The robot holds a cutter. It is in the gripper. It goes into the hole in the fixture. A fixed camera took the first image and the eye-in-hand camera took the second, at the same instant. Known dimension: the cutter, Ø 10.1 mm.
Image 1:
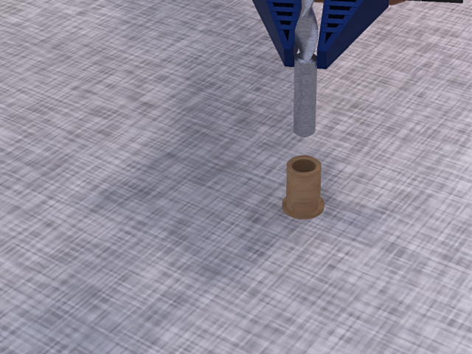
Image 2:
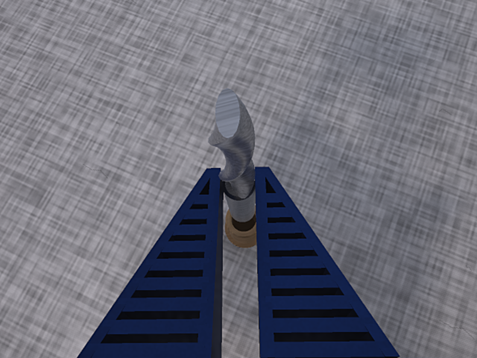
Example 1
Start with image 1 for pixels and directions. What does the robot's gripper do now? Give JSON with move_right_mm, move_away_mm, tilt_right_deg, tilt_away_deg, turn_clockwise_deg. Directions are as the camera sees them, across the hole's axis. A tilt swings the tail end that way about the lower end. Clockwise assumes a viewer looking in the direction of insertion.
{"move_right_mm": 0.1, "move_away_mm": 0.3, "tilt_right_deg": 0, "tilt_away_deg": 0, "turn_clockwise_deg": 0}
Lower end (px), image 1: (304, 132)
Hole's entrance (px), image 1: (303, 164)
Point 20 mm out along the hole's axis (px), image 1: (304, 127)
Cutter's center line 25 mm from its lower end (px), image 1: (305, 83)
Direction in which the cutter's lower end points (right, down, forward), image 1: [0.02, 0.82, 0.57]
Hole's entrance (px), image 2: (243, 218)
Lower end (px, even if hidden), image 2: (242, 210)
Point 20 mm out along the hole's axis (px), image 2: (242, 209)
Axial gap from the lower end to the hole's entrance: 17.8 mm
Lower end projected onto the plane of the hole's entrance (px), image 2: (243, 218)
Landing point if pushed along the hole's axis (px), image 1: (303, 164)
